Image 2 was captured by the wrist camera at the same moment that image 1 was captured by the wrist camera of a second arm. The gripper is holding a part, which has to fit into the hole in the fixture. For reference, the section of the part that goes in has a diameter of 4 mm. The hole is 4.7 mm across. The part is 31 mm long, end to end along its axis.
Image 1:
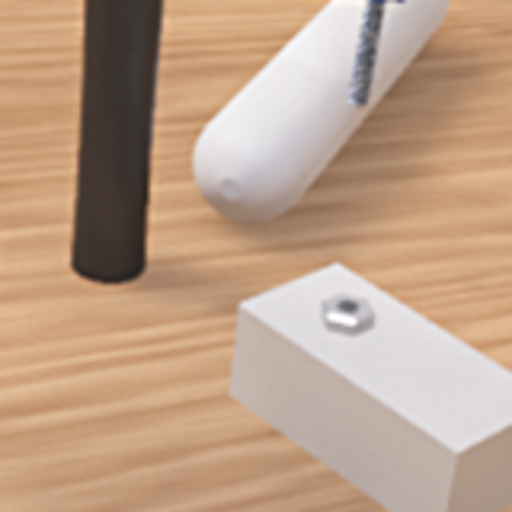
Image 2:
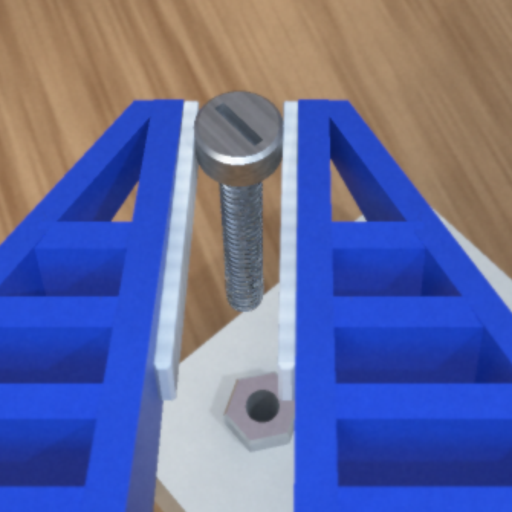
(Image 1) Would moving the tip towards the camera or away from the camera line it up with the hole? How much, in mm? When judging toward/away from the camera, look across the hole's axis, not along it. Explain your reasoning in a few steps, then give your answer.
Image 1: tip at (357, 102), hole at (348, 306)
Image 2: tip at (244, 296), hole at (262, 406)
Let g be the gap along the axis, d the offset away from image 1's camera, and s the offset to the right in image 1
s ≈ -3.7 mm
In image 1 it looks 36.6 mm out along the axis: 0.85 g + 0.53 d = 36.6
In image 2 it looks -1.2 mm across the axis (right is positive): -0.98 d + 0.19 s = -1.2
Solving: g = 42.7 mm, d = 0.5 mm
Final answer: Towards, 0.5 mm
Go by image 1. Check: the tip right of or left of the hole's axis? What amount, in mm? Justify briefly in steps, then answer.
Tip at (357, 102), hole at (348, 306)
Gap along the axis ≈ 42.9 mm
Pushed straight in, it lands at (329, 302)
Its miss has a component of 19.0 px left
Scale that way ≈ 5.2 px/mm
Offset = 19.0 / 5.2 = 3.7 mm
Final answer: Left, 3.7 mm
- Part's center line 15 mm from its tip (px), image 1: (371, 27)
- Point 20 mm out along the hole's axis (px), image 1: (361, 216)
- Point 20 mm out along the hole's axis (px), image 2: (259, 349)
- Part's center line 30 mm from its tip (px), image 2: (239, 133)
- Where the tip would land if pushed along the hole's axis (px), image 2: (254, 431)
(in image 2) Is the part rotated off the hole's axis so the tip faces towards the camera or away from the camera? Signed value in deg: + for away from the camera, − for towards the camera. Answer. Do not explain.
-2
